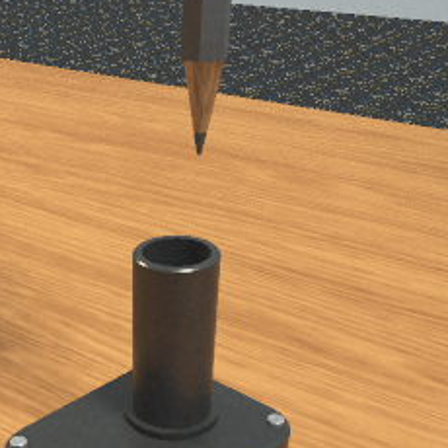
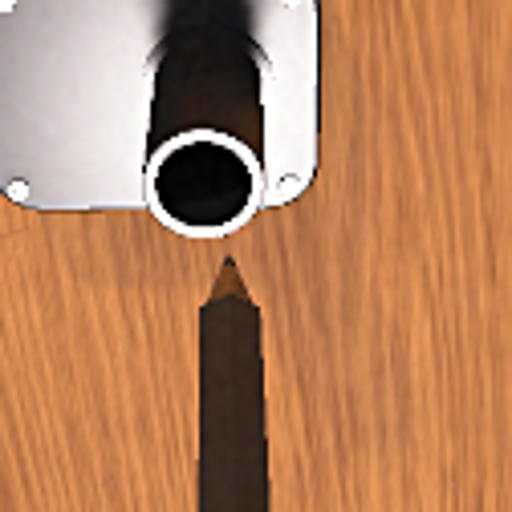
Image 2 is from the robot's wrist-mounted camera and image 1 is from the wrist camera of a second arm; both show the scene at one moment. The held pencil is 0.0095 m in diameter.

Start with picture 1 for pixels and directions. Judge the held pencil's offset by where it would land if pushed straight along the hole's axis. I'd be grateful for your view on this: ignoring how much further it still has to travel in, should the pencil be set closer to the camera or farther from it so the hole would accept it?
closer
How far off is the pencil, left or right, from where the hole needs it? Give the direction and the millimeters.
4.0 mm right
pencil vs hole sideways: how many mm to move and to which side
4.0 mm, left
